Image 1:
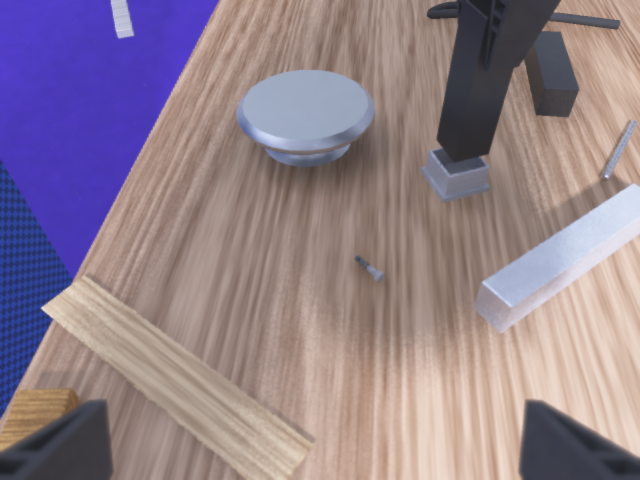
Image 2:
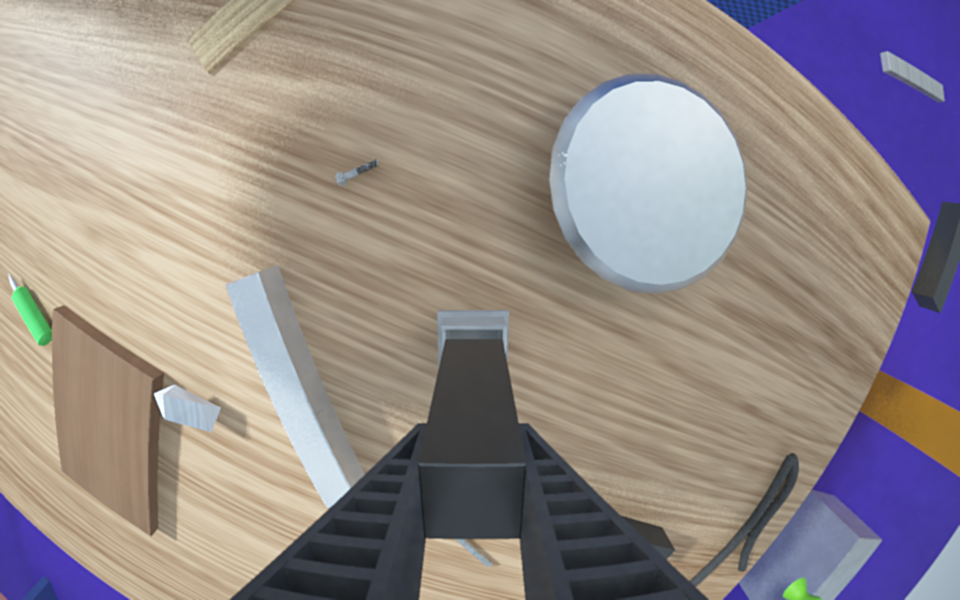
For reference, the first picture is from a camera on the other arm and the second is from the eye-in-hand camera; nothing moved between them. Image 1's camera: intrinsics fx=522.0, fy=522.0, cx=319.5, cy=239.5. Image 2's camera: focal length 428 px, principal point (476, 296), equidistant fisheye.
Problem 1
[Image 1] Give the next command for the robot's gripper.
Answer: It's lined up and straight, so slide it straight in.
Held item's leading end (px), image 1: (461, 147)
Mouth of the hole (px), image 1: (458, 158)
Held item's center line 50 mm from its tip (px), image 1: (483, 58)
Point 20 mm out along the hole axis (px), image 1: (465, 126)
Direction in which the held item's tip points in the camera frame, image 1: [0.02, 0.66, 0.75]
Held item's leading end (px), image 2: (474, 365)
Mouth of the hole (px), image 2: (473, 357)
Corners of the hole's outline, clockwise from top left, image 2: (444, 329), (503, 329), (502, 382), (445, 383)
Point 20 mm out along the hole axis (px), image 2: (475, 378)
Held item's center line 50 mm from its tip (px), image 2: (473, 441)
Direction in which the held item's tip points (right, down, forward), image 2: [0.00, -0.21, 0.98]
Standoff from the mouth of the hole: 7.1 mm
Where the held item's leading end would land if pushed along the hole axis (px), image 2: (473, 358)
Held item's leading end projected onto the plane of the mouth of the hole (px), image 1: (459, 158)
